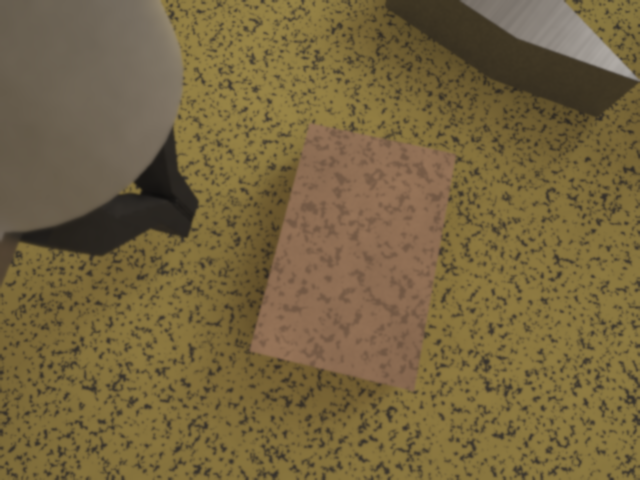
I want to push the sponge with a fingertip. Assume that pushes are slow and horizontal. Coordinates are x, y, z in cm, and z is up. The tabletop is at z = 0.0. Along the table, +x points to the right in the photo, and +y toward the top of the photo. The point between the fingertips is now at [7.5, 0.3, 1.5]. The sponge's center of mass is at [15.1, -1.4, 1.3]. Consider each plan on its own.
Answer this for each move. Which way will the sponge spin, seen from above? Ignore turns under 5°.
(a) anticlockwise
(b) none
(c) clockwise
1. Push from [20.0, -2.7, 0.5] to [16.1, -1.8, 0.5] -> b
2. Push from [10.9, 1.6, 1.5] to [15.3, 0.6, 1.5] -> c
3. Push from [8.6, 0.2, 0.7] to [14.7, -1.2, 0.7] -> b
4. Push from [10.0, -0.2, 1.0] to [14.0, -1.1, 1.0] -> b
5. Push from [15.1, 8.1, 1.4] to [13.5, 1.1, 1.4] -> a
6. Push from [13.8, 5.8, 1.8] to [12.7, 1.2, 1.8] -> a
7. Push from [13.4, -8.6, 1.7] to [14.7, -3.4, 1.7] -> b
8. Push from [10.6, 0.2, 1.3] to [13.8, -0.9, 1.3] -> b
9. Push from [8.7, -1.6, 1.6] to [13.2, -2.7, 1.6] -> a
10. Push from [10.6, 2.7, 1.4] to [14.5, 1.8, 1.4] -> c
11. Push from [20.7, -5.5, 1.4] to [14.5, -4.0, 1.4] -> c
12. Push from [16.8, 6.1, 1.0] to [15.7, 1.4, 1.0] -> b
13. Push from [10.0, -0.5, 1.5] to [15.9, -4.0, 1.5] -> a
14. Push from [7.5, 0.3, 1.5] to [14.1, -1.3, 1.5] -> b
